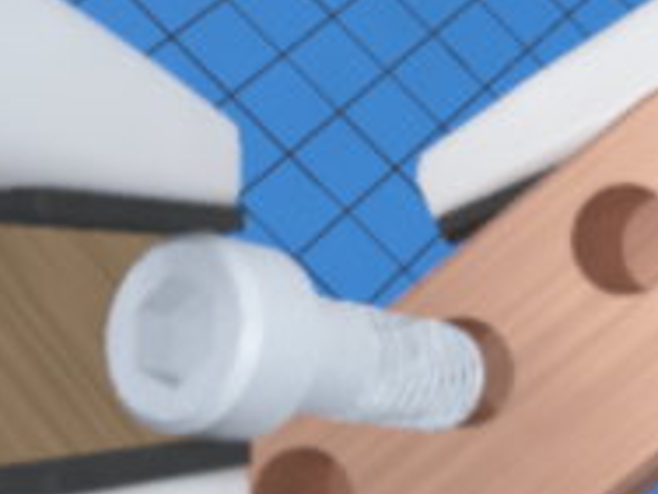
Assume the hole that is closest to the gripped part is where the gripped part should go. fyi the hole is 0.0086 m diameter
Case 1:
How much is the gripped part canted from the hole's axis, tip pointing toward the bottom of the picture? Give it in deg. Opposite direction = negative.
10
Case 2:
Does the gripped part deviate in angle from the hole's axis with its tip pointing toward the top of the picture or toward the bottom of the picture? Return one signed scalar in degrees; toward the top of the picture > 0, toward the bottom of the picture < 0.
-10
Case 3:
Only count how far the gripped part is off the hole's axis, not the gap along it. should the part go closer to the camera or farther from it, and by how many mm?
farther from the camera, 2 mm
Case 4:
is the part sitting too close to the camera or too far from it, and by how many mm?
too close to the camera, 2 mm
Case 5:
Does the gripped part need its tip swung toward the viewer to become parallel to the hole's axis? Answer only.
No
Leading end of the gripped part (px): (440, 378)
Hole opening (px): (461, 372)
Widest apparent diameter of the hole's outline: 112 px
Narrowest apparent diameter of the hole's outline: 105 px
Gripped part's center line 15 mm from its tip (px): (303, 353)
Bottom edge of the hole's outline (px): (466, 428)
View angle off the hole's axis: 21°
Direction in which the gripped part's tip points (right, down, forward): [0.45, 0.15, 0.88]
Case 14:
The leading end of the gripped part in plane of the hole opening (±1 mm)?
No
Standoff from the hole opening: 8 mm
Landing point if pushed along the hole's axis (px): (480, 374)
